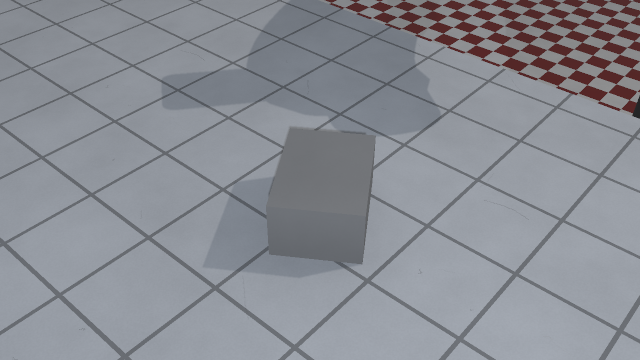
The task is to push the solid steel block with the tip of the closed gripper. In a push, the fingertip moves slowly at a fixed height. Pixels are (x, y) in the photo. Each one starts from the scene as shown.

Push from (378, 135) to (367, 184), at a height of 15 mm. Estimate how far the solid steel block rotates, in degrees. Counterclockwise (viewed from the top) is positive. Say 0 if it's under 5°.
-26

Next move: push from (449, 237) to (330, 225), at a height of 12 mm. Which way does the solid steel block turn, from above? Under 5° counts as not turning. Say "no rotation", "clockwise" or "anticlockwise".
clockwise

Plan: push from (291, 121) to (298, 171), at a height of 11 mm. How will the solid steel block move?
It slides, and turns counterclockwise by about 5° (seen from above).

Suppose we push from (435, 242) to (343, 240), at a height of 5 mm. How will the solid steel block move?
It slides, and turns clockwise by about 20° (seen from above).

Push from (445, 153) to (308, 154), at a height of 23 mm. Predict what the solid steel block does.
It slides, and turns counterclockwise by about 50° (seen from above).

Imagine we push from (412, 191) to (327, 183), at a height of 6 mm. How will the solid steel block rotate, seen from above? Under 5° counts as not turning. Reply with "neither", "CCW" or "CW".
CCW
